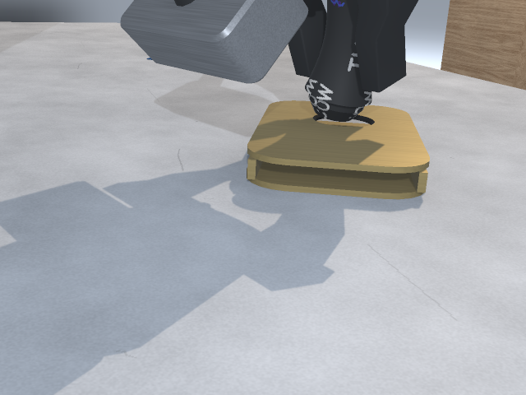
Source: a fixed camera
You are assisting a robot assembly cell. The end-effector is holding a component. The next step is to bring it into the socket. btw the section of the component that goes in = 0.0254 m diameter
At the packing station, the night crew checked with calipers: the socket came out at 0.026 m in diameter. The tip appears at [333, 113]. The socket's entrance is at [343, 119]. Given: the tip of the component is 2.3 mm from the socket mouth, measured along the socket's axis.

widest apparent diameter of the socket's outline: 57 px
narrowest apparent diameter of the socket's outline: 12 px
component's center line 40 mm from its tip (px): [354, 26]
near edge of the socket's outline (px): [343, 126]
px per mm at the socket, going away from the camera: 0.5
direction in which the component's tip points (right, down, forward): [-0.18, 0.86, 0.47]
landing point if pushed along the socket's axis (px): [332, 118]
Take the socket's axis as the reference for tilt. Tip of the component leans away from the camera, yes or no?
Yes
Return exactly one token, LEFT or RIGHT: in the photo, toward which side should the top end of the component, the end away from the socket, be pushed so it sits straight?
LEFT
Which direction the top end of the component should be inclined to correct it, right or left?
It should be inclined to the left.
